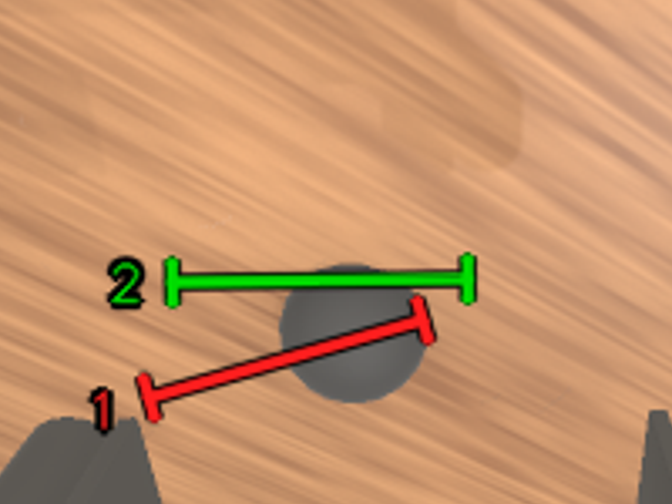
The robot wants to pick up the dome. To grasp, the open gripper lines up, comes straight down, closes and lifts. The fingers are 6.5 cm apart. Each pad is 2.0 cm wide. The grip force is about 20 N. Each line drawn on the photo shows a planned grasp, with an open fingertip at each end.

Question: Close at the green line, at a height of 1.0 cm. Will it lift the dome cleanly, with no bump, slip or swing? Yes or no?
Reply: No
